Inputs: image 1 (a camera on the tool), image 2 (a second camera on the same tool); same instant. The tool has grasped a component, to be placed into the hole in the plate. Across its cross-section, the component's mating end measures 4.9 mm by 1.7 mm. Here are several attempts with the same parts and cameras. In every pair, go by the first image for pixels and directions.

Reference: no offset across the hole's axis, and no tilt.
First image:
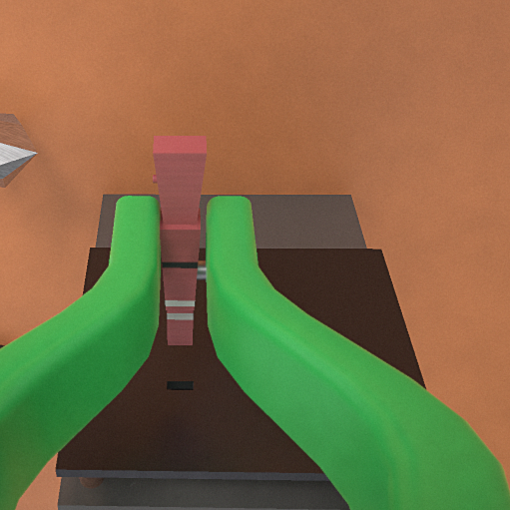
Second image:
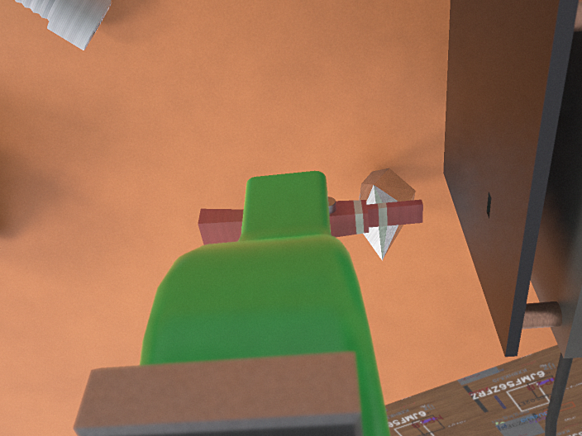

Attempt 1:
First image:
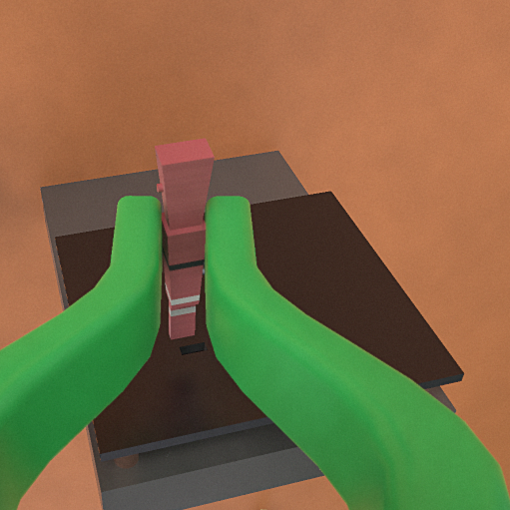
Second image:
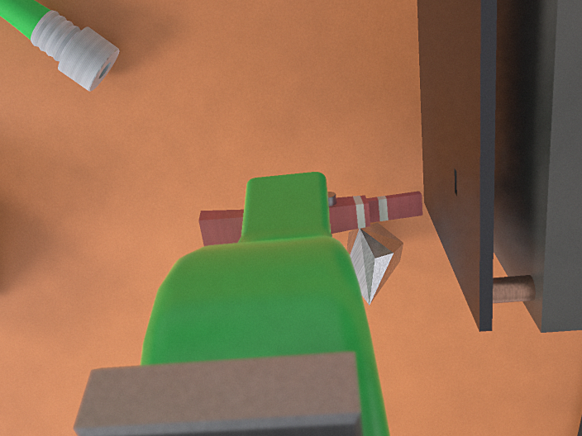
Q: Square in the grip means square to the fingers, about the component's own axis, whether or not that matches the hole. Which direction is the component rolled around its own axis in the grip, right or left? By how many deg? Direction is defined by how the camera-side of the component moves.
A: Right, 15°
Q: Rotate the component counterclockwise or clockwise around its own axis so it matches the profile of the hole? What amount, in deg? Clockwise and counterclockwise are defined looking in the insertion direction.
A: Counterclockwise, 1°
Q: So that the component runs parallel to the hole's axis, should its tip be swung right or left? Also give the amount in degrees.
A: Right, 1°
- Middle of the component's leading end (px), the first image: [181, 334]
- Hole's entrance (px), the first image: [193, 348]
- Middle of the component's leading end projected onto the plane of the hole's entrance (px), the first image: [181, 359]
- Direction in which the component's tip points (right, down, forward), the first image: [0.01, 0.73, 0.69]

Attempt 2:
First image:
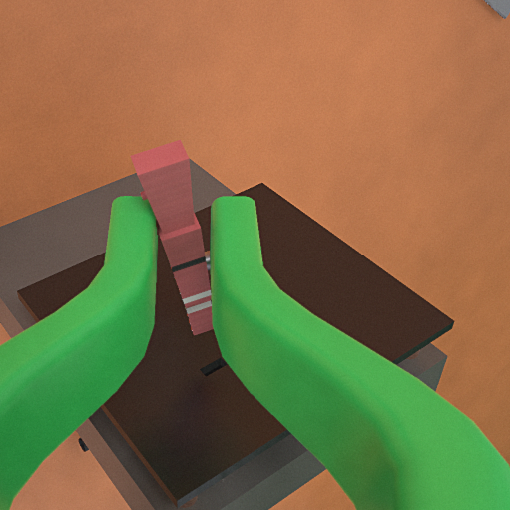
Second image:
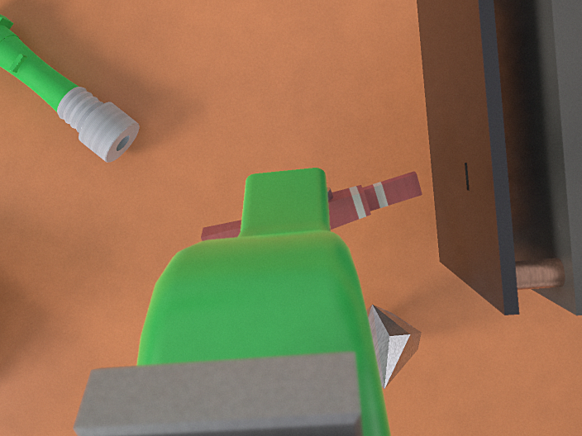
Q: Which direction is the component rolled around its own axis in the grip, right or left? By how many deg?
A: Right, 16°
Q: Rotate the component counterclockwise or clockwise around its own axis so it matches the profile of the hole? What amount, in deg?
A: Counterclockwise, 20°
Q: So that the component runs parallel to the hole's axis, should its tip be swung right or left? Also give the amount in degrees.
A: Left, 10°
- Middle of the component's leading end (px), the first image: [204, 328]
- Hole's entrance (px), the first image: [213, 367]
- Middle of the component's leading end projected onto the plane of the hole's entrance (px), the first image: [203, 359]
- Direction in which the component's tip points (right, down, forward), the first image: [0.19, 0.69, 0.70]
